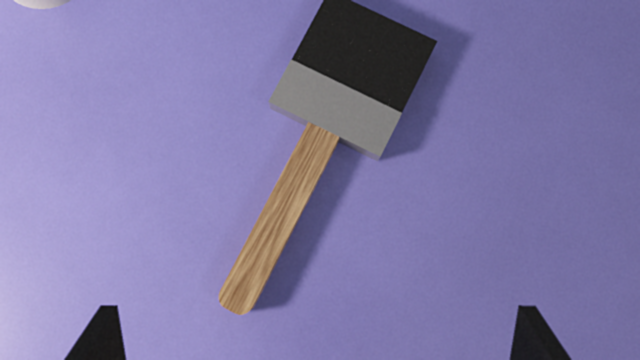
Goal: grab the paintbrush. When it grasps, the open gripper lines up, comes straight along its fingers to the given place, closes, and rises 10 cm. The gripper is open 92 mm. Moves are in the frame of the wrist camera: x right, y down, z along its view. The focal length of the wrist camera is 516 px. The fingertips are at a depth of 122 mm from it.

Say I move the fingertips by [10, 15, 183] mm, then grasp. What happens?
A finger hits the paintbrush on the way in.

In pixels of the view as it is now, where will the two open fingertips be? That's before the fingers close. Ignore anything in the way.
[258, 267] and [414, 267]

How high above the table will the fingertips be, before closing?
-36 mm
